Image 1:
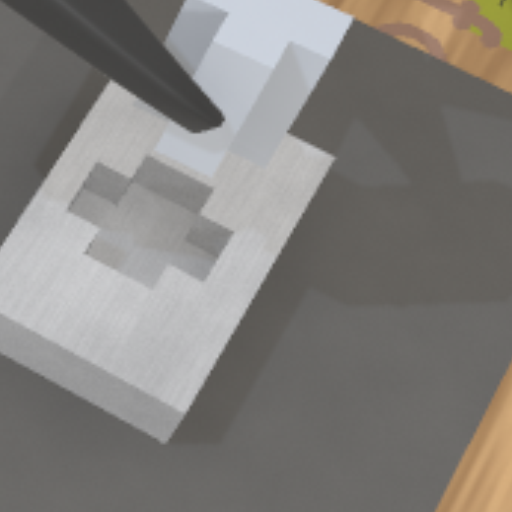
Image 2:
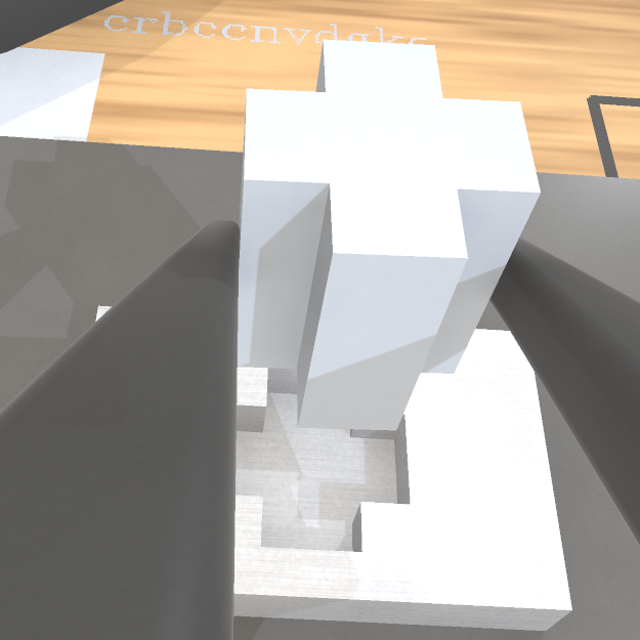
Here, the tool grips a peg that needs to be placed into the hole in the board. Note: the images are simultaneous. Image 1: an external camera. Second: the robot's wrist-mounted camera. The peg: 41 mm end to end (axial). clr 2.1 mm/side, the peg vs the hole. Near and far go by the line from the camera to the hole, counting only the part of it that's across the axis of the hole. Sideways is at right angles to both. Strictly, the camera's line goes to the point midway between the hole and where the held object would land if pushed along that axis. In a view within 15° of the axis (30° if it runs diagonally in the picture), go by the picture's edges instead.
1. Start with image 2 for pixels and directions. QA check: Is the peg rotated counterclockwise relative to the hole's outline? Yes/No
Yes

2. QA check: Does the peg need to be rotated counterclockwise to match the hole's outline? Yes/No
No

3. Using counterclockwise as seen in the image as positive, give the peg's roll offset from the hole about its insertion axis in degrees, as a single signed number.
1.7
